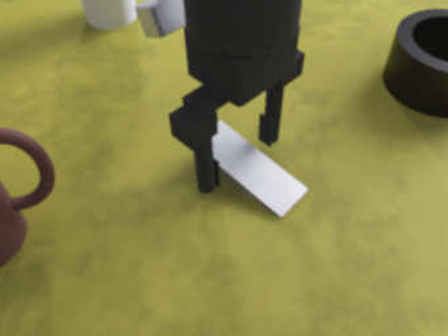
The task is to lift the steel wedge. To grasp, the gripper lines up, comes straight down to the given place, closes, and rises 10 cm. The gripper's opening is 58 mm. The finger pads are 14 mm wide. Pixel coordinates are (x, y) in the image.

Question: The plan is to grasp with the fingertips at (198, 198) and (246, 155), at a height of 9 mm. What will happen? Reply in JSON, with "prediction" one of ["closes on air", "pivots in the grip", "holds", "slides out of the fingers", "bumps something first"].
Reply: {"prediction": "bumps something first"}
